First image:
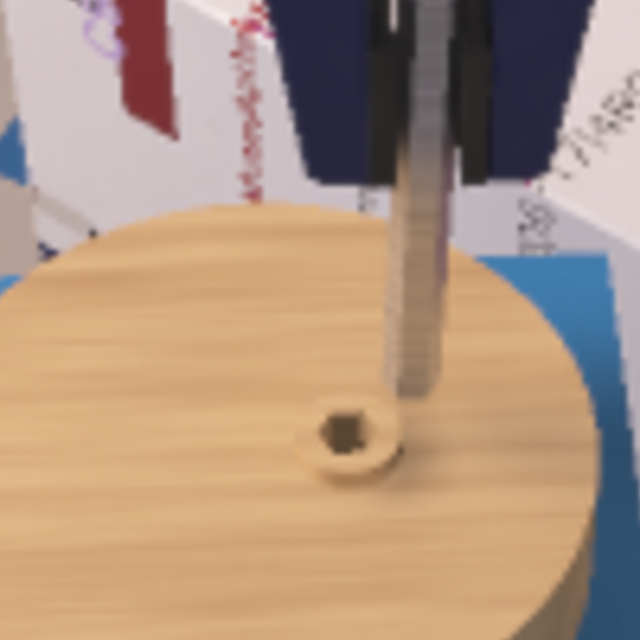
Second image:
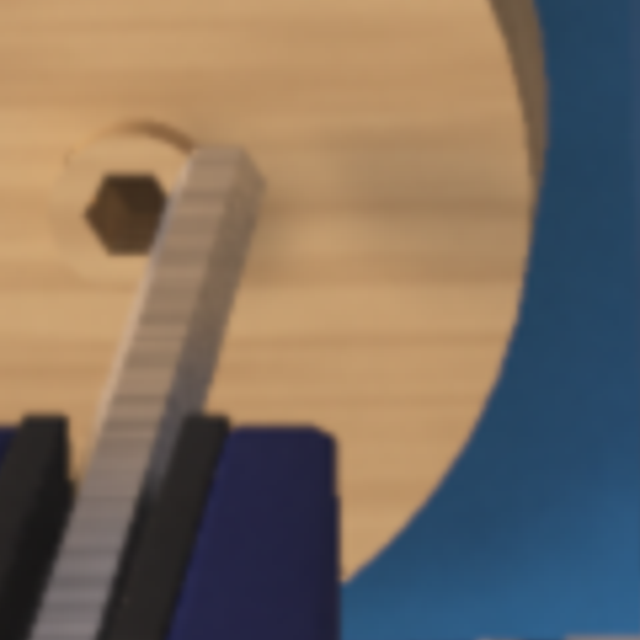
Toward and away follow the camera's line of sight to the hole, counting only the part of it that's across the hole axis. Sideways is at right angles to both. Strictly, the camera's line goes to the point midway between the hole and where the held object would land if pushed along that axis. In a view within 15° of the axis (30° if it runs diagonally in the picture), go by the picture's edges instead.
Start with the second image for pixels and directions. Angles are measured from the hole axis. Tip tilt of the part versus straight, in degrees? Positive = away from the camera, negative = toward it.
-4°
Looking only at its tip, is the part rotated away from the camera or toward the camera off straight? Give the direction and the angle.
Toward the camera, 4°
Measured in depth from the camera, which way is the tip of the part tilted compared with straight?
Toward the camera
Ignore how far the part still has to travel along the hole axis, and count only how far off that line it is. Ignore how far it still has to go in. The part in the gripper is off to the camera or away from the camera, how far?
To the camera, 4.5 mm.
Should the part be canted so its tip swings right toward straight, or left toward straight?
Right
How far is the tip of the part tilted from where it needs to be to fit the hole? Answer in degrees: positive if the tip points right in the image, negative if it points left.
-4°
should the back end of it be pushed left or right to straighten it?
left
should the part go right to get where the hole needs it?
no
